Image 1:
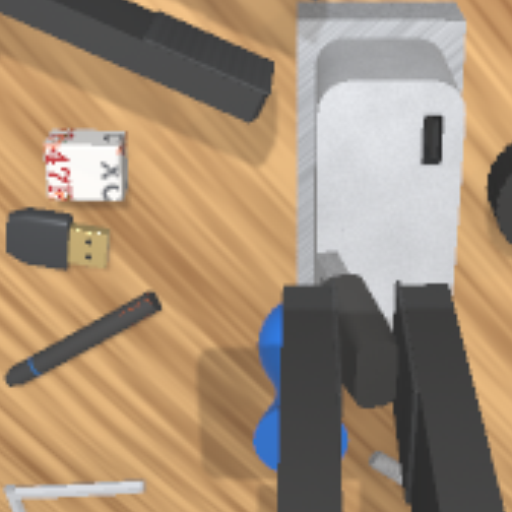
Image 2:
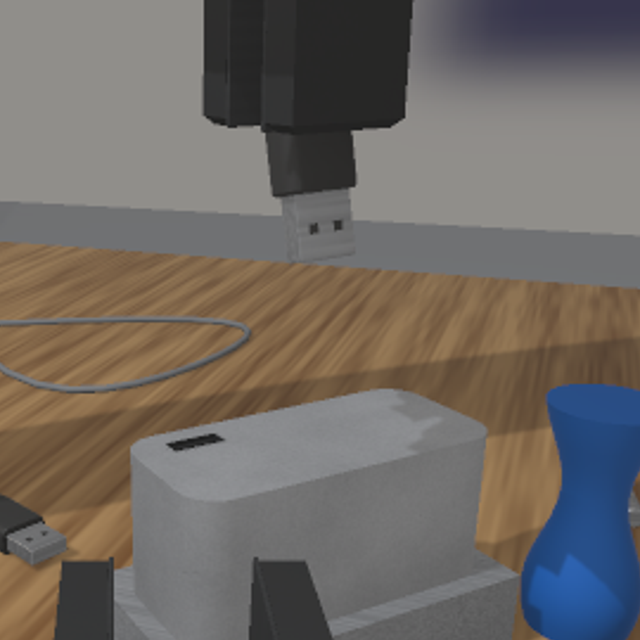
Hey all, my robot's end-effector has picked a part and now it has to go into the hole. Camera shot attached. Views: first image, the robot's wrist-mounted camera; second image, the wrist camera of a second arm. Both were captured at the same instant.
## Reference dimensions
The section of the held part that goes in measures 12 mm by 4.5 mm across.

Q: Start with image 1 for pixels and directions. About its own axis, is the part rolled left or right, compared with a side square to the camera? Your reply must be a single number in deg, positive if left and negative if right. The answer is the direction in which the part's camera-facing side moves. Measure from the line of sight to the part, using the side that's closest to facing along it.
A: -24
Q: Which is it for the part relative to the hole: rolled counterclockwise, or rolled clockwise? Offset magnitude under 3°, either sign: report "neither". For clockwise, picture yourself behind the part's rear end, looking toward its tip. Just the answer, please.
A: neither
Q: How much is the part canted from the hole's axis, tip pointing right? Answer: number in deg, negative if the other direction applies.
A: -13
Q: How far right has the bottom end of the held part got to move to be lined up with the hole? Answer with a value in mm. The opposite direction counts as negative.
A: 27.6
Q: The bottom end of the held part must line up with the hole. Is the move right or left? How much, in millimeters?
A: Right, 27.6 mm
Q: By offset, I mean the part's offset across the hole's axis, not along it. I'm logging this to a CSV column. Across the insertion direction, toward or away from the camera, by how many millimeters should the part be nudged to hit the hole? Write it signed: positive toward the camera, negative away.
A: 6.5
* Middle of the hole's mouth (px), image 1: (432, 140)
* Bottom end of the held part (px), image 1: (326, 278)
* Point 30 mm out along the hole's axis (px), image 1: (449, 196)
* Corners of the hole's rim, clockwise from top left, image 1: (423, 116), (443, 116), (440, 164), (421, 164)
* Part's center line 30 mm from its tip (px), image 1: (368, 359)
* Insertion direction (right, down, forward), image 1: [0.00, -0.35, 0.94]
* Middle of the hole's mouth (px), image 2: (195, 442)
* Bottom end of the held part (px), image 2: (321, 259)
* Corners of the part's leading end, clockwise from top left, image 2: (287, 264), (341, 255), (356, 254), (301, 263)
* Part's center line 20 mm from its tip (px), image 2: (310, 147)
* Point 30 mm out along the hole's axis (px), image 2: (195, 307)
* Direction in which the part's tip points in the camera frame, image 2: [0.13, 0.98, 0.14]
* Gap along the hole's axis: 43.5 mm
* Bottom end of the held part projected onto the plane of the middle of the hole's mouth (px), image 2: (311, 477)
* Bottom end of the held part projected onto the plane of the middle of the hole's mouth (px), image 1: (321, 185)
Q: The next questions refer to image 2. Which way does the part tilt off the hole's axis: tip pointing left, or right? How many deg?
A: Right, 8°
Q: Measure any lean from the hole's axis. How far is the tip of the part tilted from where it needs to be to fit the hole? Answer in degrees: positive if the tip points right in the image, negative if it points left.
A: +8°
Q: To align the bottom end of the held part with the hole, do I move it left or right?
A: Left
